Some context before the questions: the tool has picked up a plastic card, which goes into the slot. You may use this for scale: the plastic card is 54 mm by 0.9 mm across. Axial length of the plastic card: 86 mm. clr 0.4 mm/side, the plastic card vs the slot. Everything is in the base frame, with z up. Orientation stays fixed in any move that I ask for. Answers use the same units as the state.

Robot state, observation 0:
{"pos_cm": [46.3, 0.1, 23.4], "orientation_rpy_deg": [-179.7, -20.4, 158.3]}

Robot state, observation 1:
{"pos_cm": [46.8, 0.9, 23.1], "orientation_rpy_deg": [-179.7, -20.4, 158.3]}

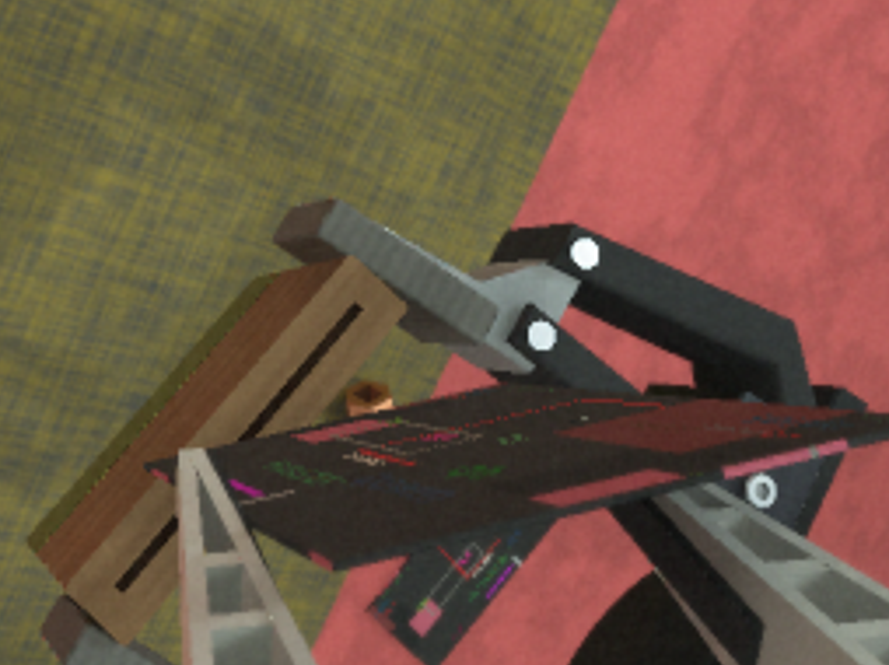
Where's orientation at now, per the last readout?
[-179.7, -20.4, 158.3]
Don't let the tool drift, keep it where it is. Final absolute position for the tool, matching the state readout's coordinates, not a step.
[46.8, 0.9, 23.1]
